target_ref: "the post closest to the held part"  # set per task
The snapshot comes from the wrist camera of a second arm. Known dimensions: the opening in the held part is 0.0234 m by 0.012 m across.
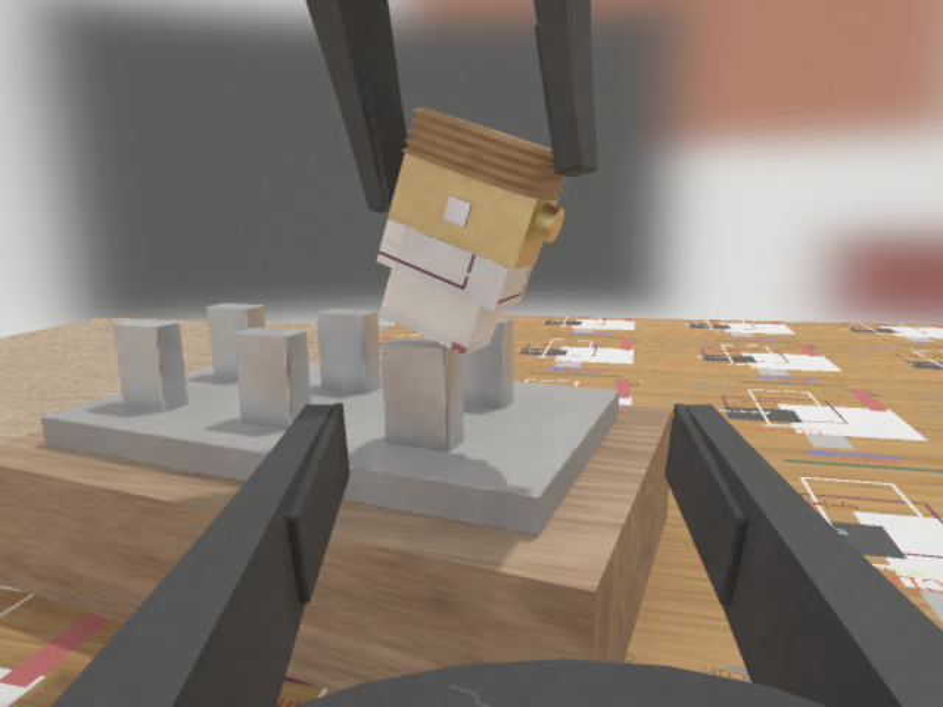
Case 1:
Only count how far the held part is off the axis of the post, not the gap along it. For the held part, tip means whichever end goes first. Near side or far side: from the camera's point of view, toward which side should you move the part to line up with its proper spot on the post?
Far side
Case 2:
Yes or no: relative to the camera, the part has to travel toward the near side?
No
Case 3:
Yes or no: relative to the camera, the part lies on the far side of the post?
No
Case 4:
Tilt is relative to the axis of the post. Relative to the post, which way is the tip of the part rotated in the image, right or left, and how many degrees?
Left, 18 degrees
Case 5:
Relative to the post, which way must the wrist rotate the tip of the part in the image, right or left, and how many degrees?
Right, 18 degrees
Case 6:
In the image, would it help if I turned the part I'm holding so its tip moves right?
Yes
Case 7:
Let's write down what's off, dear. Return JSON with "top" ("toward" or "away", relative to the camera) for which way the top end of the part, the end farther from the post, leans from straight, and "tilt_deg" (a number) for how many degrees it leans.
{"top": "toward", "tilt_deg": 9}
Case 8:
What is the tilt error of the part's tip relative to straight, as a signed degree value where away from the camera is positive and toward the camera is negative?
+9°
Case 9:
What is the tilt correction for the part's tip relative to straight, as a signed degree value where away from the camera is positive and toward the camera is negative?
-9°
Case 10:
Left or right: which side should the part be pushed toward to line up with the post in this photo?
left
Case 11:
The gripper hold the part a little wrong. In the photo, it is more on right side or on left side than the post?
Right side
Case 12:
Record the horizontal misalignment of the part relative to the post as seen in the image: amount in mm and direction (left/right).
4.2 mm right
